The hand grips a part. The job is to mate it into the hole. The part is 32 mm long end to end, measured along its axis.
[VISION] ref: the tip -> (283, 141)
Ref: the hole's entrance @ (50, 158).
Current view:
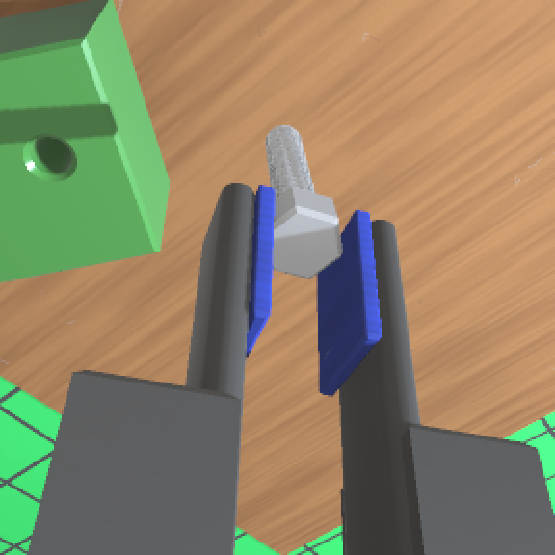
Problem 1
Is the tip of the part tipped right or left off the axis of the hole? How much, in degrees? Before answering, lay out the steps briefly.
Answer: Tip at (283, 141)
30 mm back along its center line: (301, 237)
If it were straight, that would be at (302, 238)
The difference has a component of 1.1 px left
At about 7.85 px/mm, that's 1.1 / 7.85 = 0.1 mm
Its back end leans asin(0.1 / 30) = 0° that way
So: 0°
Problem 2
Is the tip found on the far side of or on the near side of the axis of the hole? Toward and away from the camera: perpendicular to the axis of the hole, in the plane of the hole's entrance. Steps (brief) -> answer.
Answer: Tip at (283, 141), hole at (50, 158)
Gap along the axis ≈ 15.3 mm
Pushed straight in, it lands at (276, 108)
Its miss has a component of 101.0 px to the near side
Scale that way ≈ 5.16 px/mm
Offset = 101.0 / 5.16 = 19.6 mm
So: Near side
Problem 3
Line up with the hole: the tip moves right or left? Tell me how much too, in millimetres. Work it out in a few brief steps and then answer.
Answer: Tip at (283, 141), hole at (50, 158)
Gap along the axis ≈ 15.3 mm
Pushed straight in, it lands at (276, 108)
Its miss has a component of 213.4 px right
Scale that way ≈ 5.67 px/mm
Offset = 213.4 / 5.67 = 37.6 mm
So: 37.6 mm left
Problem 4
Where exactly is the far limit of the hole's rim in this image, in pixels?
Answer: (48, 176)
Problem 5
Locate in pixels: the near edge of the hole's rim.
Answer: (51, 140)
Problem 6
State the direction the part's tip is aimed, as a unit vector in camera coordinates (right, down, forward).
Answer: [-0.09, -0.58, 0.81]
